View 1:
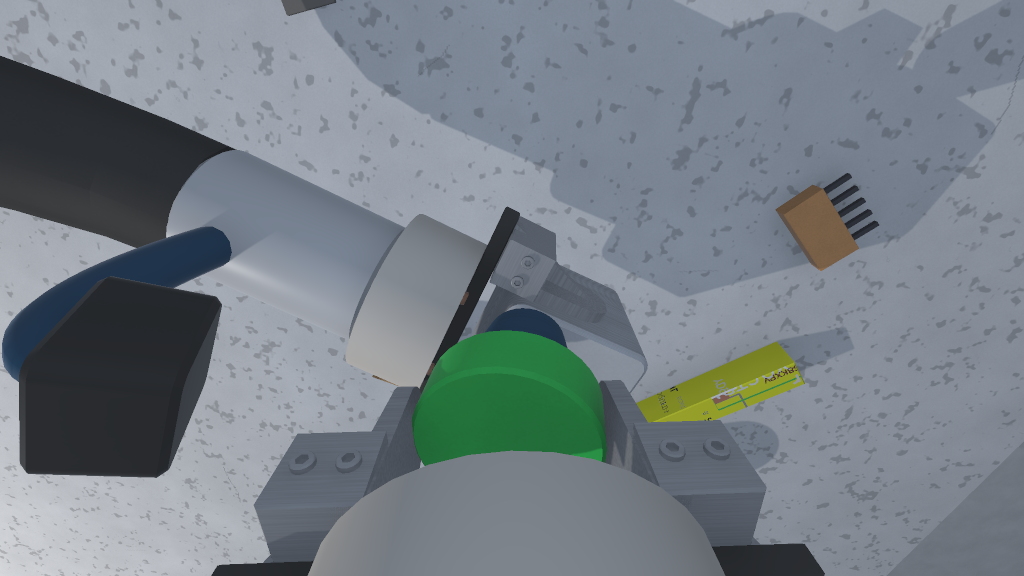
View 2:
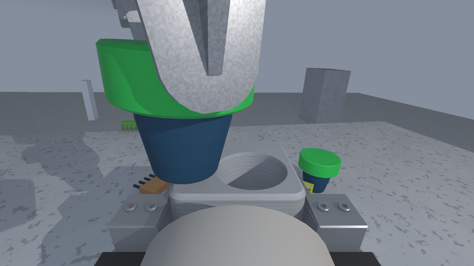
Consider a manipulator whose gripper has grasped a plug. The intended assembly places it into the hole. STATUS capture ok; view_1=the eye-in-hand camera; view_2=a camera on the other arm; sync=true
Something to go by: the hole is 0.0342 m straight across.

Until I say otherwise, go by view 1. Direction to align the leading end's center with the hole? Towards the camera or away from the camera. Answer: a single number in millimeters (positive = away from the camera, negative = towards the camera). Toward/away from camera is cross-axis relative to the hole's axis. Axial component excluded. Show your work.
View 1: leading end at (525, 342), hole at (524, 396)
View 2: leading end at (186, 163), hole at (250, 168)
Let g be the gap along the axis, d the offset away from view 1's camera, and s the offset to the right in view 1
s ≈ 0.2 mm
In view 1 it looks -17.2 mm out along the axis: 0.63 g + 0.78 d = -17.2
In view 2 it looks -25.8 mm across the axis (right is positive): 0.87 d - 0.5 s = -25.8
Solving: g = 9.3 mm, d = -29.5 mm
Answer: 29.5
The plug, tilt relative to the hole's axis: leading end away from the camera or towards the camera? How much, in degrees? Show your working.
If it were straight, the plug would be seen about 32° from end-on
It's seen about 35° from end-on
Its rear end leans 35 - 32 = 3° away from the camera, so its leading end points towards the camera
Answer: Towards, 3°
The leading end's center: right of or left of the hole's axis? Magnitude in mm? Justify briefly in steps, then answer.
Leading end at (525, 342), hole at (524, 396)
Gap along the axis ≈ 9.4 mm
Pushed straight in, it lands at (525, 327)
Its miss has a component of 0.6 px right
Scale that way ≈ 2.79 px/mm
Offset = 0.6 / 2.79 = 0.2 mm
Answer: Right, 0.2 mm
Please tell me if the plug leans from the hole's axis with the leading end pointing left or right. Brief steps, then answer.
Leading end at (525, 342)
30 mm back along its center line: (513, 407)
If it were straight, that would be at (525, 403)
The difference has a component of 11.5 px left
At about 3.82 px/mm, that's 11.5 / 3.82 = 3.0 mm
Its rear end leans asin(3.0 / 30) = 6° that way, so its leading end points right
Answer: Right
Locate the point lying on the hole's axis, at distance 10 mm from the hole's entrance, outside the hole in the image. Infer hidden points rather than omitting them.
(524, 415)
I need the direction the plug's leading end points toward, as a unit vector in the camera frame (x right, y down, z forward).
[0.13, -0.45, 0.88]
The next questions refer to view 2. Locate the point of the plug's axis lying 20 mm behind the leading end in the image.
(185, 117)
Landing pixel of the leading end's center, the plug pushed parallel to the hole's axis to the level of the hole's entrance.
(188, 183)
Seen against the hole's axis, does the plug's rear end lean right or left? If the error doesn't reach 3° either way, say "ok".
Right
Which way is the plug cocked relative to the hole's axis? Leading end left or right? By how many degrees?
Left, 5°
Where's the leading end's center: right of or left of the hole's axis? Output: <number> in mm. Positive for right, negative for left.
-27.8
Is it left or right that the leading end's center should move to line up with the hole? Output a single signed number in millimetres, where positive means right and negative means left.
27.8
